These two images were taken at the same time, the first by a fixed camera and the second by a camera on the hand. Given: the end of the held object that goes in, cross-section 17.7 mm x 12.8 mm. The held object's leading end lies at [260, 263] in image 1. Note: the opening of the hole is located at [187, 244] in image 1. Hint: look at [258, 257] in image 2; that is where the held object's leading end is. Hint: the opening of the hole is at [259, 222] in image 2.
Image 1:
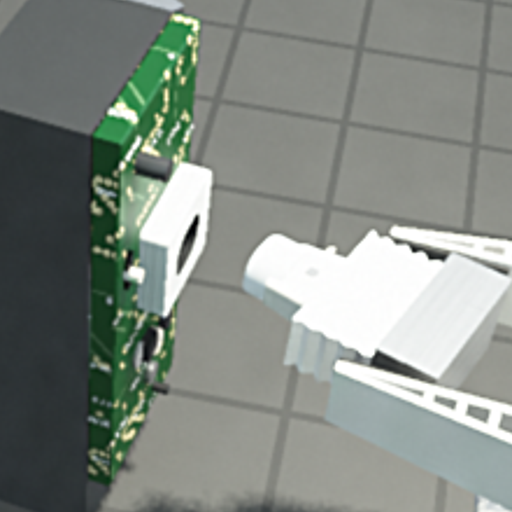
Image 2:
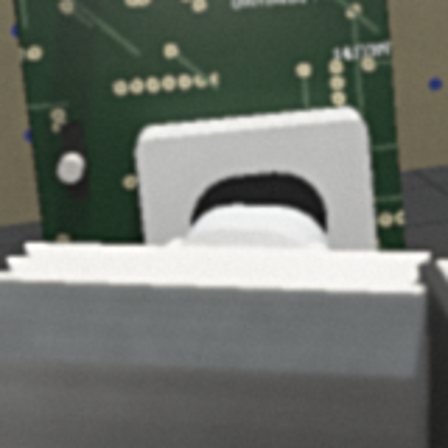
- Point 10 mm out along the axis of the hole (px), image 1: [224, 255]
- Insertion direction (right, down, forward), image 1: [-0.94, -0.30, 0.18]
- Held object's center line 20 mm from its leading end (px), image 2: [223, 320]
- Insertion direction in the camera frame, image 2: [-0.02, -0.17, 0.99]
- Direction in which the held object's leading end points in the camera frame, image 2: [0.21, -0.18, 0.96]
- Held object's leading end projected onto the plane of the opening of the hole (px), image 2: [252, 211]
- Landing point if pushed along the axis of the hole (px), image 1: [187, 241]
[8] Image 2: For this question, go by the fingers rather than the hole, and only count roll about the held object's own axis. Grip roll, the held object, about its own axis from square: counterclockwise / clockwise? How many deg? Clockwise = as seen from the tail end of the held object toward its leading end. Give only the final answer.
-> 0 deg
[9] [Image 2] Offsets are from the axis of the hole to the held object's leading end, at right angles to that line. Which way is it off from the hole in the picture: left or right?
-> Left
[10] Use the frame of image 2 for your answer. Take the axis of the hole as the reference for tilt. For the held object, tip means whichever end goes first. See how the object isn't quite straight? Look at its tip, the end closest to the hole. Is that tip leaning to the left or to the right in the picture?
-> Right
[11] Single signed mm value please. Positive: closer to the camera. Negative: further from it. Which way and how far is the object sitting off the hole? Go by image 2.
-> 1.7
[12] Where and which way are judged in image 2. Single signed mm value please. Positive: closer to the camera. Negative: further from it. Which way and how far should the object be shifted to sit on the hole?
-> -1.7
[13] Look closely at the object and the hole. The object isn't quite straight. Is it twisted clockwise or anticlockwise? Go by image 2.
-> clockwise
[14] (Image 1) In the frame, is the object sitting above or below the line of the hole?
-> Above
